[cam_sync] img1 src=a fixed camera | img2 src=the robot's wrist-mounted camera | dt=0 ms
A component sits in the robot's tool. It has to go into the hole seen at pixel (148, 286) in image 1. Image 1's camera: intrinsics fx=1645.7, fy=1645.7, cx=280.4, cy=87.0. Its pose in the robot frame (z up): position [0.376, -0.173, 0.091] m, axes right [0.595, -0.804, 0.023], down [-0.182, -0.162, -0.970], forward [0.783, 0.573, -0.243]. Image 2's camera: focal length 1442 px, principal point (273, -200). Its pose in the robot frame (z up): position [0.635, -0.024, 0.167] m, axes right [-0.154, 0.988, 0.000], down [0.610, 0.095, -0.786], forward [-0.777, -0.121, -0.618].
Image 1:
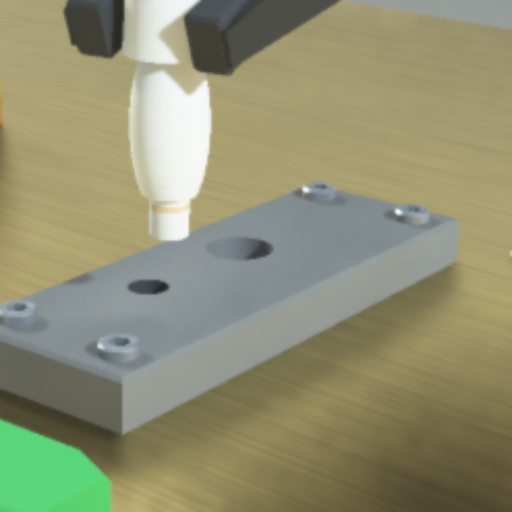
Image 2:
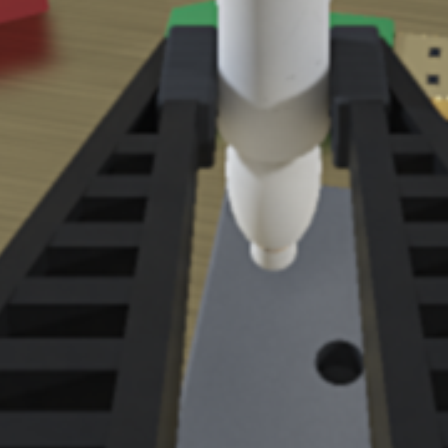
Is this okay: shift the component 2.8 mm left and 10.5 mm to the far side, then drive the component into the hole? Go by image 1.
Yes. It's already straight, so go ahead.
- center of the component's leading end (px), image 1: (169, 234)
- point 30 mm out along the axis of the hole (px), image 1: (148, 79)
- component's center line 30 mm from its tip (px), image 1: (170, 12)
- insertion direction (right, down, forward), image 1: [-0.02, 0.97, 0.24]
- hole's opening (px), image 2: (339, 362)
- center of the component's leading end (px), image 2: (273, 252)
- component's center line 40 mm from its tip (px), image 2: (273, 18)
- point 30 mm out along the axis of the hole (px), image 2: (347, 209)
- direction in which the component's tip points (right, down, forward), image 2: [0.00, 0.79, 0.62]
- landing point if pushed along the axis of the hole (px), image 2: (273, 306)
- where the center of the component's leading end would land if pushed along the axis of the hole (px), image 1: (168, 315)
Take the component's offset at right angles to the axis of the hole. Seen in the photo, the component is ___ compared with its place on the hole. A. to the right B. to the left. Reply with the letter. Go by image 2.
B
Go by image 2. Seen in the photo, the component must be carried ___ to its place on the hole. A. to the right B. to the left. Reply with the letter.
A
